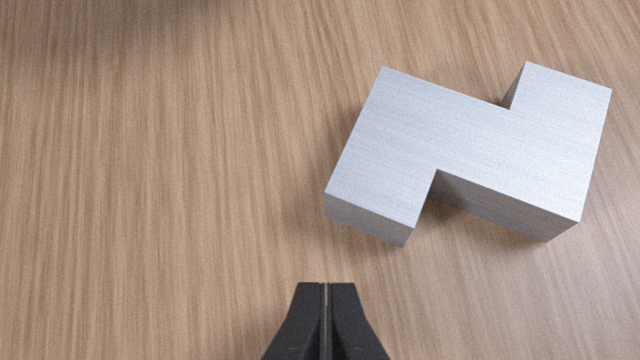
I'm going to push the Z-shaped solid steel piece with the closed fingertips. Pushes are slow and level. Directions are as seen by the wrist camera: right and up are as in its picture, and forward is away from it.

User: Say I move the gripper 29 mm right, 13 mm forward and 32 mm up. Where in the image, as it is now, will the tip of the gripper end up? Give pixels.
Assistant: (418, 205)

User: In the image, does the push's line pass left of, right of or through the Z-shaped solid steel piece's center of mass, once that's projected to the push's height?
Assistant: Through it

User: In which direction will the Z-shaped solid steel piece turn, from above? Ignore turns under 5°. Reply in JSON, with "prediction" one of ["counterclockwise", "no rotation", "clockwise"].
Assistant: {"prediction": "no rotation"}

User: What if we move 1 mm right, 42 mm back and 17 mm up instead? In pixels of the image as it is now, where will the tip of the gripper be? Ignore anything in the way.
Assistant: (334, 291)

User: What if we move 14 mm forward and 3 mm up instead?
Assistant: (325, 295)

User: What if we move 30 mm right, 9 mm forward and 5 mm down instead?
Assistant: (424, 327)
